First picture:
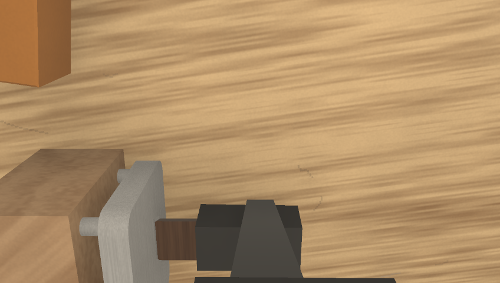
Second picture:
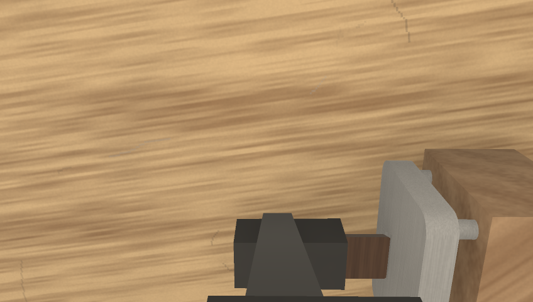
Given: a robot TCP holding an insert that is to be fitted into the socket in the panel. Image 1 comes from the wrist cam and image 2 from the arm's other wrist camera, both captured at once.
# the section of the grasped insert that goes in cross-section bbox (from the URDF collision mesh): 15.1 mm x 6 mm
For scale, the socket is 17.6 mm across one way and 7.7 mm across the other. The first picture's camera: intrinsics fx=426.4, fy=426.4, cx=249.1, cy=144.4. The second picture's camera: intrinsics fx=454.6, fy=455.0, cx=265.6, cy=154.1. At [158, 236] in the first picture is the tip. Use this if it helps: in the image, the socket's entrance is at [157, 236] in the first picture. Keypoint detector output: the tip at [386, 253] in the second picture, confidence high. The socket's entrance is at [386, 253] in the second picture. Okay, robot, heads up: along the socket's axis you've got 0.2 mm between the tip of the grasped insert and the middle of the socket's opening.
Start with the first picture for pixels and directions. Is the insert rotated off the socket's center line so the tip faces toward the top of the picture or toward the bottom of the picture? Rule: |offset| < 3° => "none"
none
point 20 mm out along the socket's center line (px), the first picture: [216, 236]
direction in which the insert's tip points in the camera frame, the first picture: [-1.00, 0.00, 0.00]
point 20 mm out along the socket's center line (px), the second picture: [324, 252]
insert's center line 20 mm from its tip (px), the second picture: [323, 252]
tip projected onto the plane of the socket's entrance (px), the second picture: [386, 253]
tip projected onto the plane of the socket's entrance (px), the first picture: [157, 236]
